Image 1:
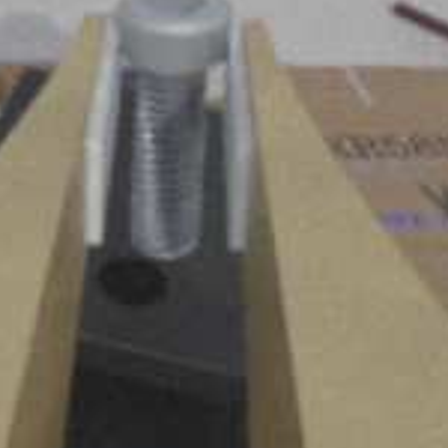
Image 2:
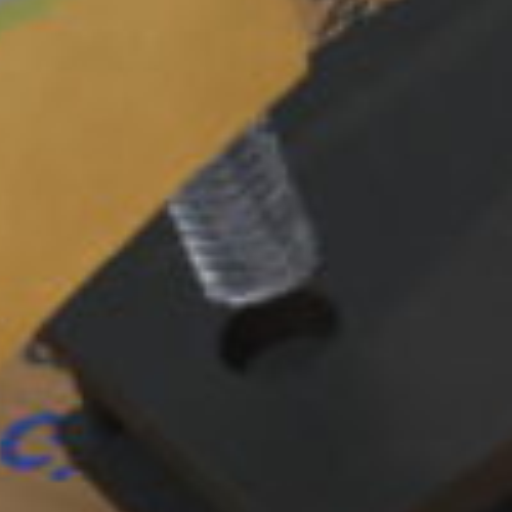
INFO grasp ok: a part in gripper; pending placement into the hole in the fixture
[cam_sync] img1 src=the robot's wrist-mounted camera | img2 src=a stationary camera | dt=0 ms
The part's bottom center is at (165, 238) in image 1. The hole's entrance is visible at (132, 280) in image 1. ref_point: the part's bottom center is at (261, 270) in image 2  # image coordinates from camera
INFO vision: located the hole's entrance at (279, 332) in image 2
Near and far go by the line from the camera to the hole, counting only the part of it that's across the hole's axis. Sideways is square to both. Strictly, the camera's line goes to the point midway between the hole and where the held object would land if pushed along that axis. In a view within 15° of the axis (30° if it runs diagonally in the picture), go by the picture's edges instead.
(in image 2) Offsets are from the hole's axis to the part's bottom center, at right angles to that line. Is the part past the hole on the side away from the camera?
No
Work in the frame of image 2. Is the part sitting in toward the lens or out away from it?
in
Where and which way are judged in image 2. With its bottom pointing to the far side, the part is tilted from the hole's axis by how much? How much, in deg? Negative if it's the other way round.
-8
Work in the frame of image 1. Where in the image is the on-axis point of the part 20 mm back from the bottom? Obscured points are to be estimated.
(169, 142)
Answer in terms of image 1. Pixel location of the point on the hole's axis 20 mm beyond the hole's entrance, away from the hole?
(149, 194)
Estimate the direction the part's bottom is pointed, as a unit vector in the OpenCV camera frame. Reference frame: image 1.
[-0.04, 0.91, 0.41]
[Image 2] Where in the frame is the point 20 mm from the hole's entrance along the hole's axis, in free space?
(223, 187)
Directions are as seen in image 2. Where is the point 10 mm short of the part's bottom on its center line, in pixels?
(228, 188)
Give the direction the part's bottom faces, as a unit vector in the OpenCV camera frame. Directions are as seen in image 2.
[0.20, 0.78, 0.59]
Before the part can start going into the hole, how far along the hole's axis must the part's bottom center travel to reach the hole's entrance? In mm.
12 mm
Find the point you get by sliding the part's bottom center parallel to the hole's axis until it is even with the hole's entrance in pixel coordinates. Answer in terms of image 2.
(294, 356)
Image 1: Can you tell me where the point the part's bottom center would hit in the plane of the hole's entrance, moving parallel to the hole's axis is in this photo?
(154, 289)
